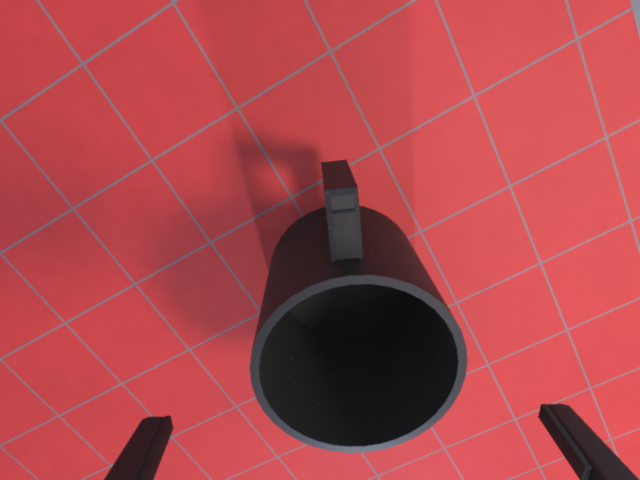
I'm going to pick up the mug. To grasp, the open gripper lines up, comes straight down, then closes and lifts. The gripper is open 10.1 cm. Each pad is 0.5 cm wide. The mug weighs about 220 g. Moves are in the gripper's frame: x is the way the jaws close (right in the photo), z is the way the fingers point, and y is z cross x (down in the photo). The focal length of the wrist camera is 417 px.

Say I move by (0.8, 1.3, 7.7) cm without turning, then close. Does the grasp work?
Yes

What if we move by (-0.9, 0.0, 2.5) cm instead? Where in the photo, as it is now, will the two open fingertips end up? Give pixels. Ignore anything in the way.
(168, 364) and (473, 354)

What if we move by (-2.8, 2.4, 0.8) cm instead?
(103, 464) and (424, 453)

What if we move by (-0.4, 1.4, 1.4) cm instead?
(179, 422) and (496, 411)

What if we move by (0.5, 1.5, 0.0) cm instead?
(199, 461) and (547, 450)

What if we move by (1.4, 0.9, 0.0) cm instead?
(226, 444) and (581, 432)

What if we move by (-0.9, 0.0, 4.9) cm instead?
(189, 323) and (452, 315)
